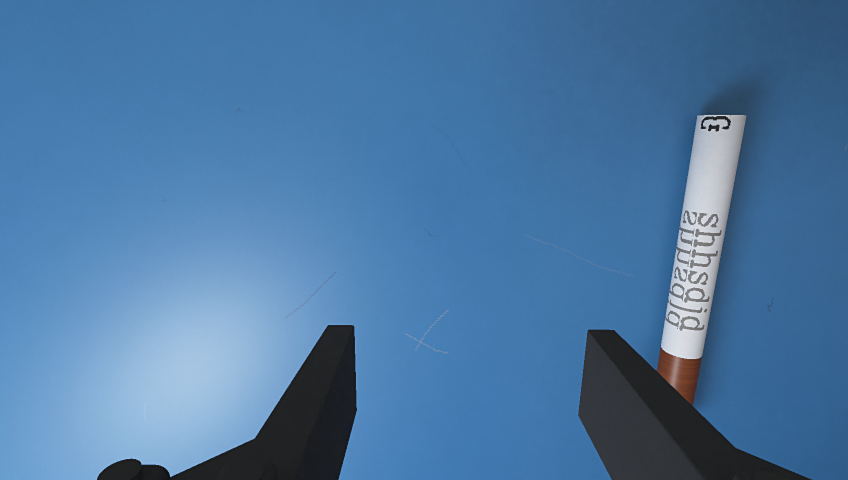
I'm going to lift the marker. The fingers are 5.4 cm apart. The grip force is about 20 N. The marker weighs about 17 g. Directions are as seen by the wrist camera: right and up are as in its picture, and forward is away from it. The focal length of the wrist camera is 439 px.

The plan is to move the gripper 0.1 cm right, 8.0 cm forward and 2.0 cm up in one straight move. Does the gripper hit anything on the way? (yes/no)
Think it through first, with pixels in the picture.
Path of the gripper's tip: (468, 372) to (452, 267)
Height above the table: 9.3 cm to 1.1 cm
Nothing is in the way.
Answer: no
